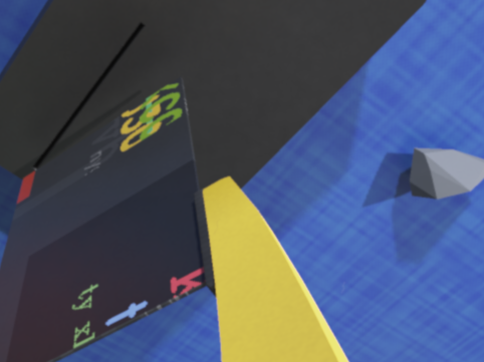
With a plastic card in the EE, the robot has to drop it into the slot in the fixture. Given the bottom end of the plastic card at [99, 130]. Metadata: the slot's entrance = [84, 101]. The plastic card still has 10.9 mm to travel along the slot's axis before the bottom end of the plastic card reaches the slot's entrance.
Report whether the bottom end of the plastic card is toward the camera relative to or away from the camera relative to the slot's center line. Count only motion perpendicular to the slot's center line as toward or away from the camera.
away
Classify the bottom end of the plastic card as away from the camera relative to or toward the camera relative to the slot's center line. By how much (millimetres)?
away, 3 mm
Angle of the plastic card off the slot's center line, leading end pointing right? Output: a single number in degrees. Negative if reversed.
-1
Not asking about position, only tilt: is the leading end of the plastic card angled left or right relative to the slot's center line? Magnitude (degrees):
left, 1°
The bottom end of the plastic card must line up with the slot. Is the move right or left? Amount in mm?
left, 5 mm
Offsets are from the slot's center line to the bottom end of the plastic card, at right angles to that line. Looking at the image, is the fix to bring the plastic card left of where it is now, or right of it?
The fix is to bring it left.
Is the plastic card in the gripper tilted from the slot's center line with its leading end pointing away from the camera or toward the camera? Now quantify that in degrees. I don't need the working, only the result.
toward, 1°
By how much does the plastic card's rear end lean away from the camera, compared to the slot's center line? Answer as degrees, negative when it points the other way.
1
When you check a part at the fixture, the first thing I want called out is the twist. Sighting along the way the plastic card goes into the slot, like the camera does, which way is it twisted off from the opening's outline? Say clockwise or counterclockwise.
clockwise
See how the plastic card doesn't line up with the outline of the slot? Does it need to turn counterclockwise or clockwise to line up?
counterclockwise
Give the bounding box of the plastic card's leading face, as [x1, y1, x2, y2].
[27, 78, 178, 177]
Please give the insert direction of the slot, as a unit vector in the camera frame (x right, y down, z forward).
[0.04, -0.59, 0.81]
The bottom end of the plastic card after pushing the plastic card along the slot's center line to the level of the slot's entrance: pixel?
[101, 115]
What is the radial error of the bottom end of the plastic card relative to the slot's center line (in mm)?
6 mm
